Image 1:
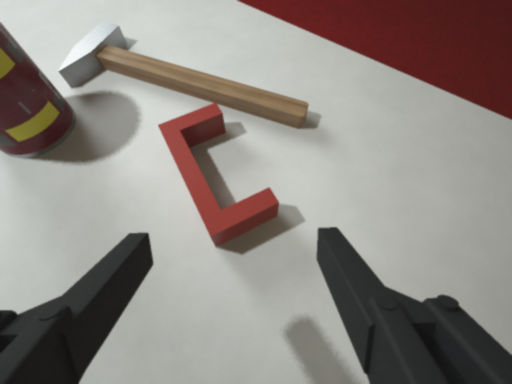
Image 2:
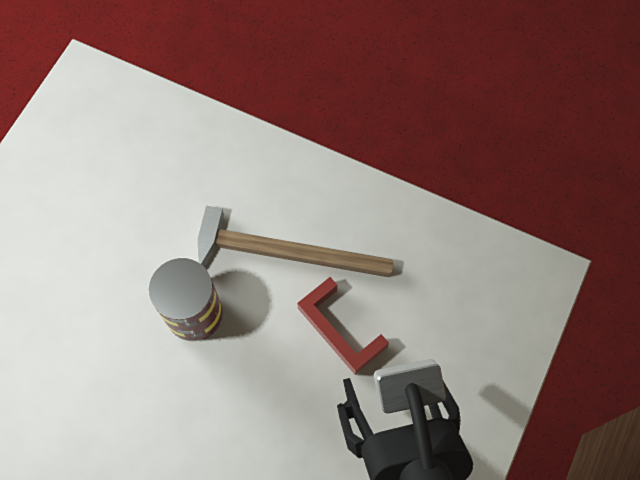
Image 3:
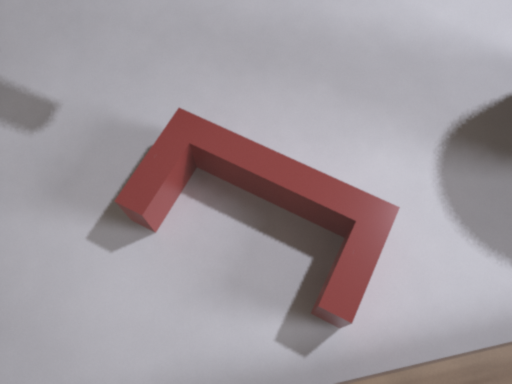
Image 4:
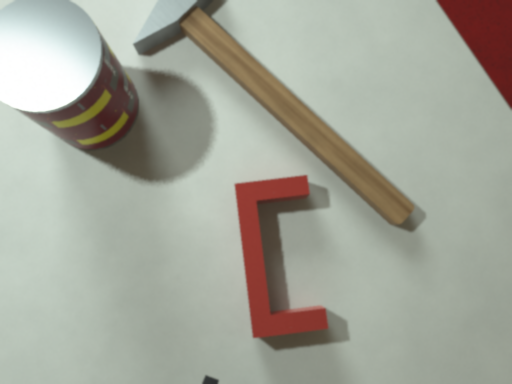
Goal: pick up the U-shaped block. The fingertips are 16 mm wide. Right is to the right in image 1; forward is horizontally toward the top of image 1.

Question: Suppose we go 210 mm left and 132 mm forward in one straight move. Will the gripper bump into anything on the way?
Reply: Yes
